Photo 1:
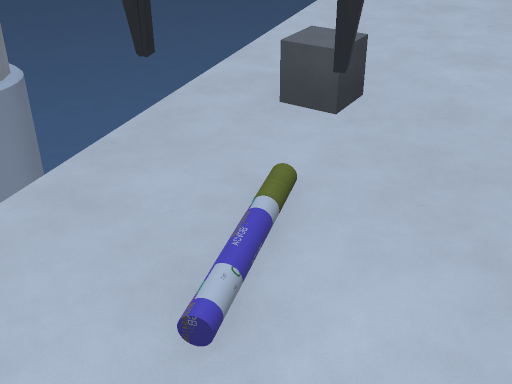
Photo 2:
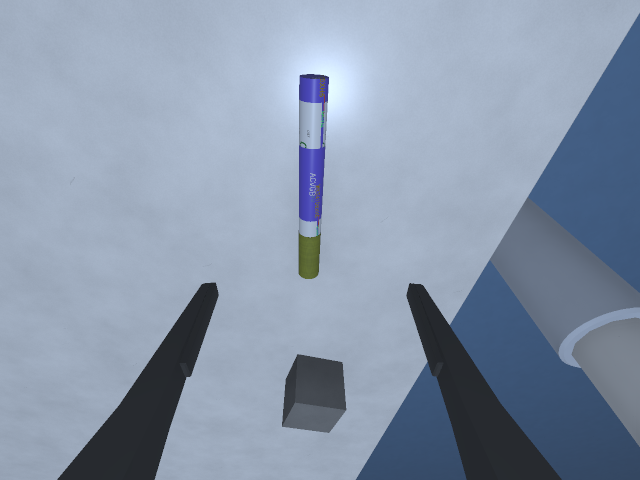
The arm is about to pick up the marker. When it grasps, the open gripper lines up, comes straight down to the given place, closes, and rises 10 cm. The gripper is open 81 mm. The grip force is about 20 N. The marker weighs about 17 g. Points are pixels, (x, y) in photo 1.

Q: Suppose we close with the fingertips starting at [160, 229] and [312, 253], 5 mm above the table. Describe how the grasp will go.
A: It's held firmly, and lifts cleanly.
